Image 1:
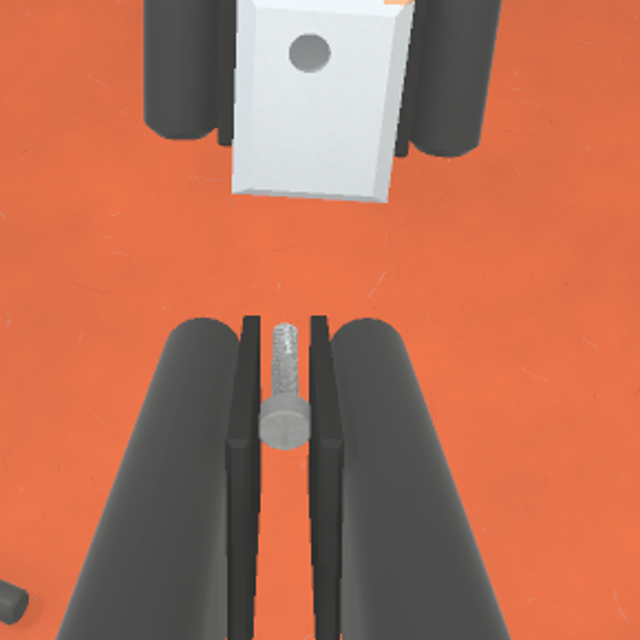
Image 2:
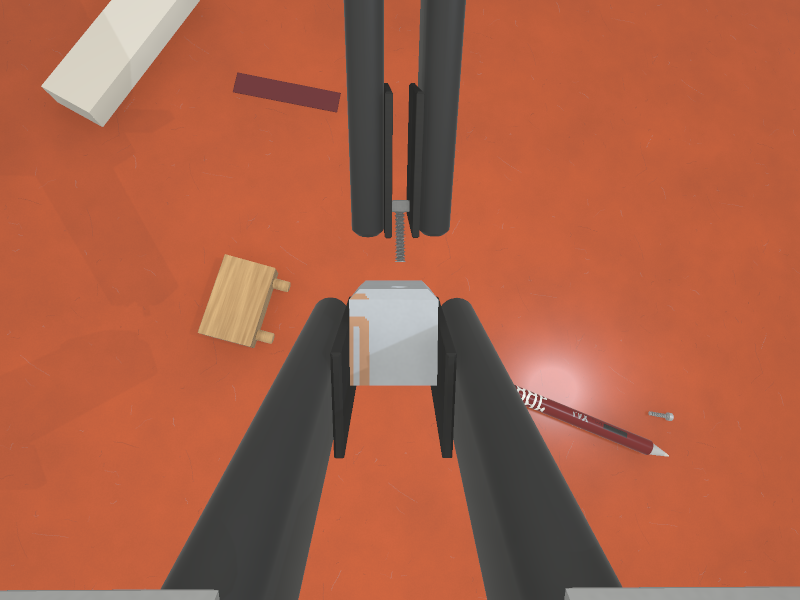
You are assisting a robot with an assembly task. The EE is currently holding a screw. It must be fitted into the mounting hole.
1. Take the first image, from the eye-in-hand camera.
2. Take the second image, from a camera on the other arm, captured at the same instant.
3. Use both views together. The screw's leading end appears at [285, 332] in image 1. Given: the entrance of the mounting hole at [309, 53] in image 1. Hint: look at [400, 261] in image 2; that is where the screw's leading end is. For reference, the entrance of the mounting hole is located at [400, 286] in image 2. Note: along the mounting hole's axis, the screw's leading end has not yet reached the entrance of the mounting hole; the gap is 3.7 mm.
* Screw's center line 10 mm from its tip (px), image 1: [285, 389]
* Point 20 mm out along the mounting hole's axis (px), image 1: [309, 153]
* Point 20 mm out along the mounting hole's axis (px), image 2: [400, 188]
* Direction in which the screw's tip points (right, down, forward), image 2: [0.01, 0.99, 0.13]
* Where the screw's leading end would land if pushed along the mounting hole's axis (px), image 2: [400, 275]
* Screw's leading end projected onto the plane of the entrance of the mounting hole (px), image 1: [285, 312]
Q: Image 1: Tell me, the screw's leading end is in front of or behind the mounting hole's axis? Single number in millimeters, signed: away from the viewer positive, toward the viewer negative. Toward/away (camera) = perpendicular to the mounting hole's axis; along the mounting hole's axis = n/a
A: 32.9
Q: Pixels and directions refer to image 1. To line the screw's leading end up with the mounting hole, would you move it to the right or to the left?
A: Right
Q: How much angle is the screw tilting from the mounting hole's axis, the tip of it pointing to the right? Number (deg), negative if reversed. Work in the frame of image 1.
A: -1
